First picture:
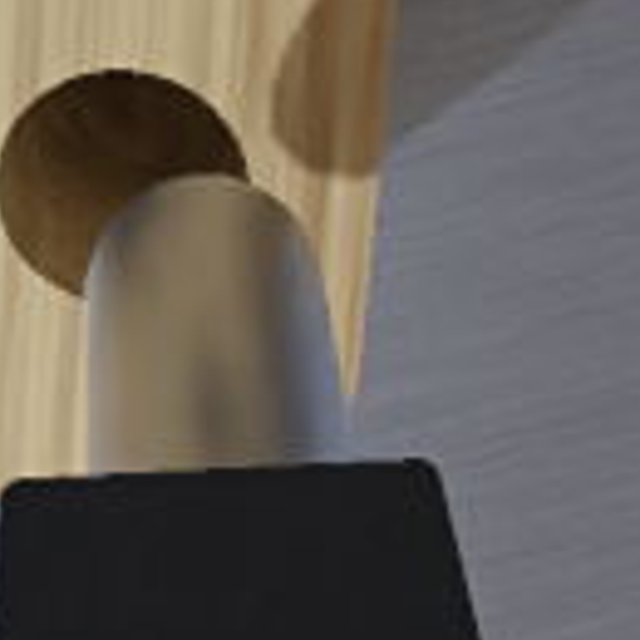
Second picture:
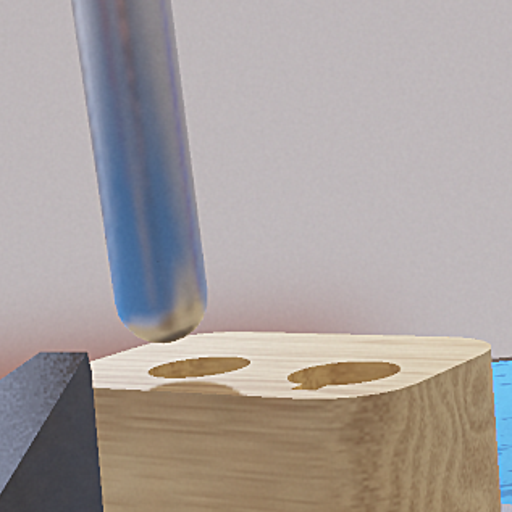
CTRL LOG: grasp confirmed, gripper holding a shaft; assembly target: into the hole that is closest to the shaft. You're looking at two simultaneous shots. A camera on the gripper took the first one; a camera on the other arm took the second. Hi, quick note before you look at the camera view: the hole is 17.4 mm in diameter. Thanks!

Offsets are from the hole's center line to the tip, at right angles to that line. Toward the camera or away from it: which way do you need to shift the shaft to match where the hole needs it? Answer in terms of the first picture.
Toward

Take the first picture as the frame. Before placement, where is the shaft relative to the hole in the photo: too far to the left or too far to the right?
It's too far to the right.

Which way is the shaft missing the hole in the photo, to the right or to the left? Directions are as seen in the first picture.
It's missing it to the right.

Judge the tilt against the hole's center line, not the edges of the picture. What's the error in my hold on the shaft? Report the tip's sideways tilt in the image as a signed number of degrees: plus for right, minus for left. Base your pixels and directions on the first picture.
-5°

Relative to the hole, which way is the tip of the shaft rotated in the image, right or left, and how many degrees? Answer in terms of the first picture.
Left, 5 degrees

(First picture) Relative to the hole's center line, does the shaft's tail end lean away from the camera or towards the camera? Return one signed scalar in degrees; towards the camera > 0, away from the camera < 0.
3

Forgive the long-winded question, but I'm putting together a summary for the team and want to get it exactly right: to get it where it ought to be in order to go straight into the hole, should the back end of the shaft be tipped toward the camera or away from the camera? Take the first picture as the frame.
Away
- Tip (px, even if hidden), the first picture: (201, 250)
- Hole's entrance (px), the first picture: (122, 189)
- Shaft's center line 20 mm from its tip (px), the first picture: (212, 371)
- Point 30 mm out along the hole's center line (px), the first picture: (80, 384)
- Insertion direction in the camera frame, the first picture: [0.04, -0.37, 0.93]
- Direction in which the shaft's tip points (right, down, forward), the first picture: [-0.05, -0.33, 0.94]
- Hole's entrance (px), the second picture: (199, 367)
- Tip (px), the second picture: (167, 340)
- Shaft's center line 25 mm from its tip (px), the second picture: (147, 191)
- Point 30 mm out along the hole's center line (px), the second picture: (180, 189)
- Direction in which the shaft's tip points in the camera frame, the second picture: [0.10, 0.95, 0.30]
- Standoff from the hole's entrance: 6 mm
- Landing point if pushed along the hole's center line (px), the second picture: (171, 374)
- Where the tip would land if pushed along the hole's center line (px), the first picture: (206, 216)
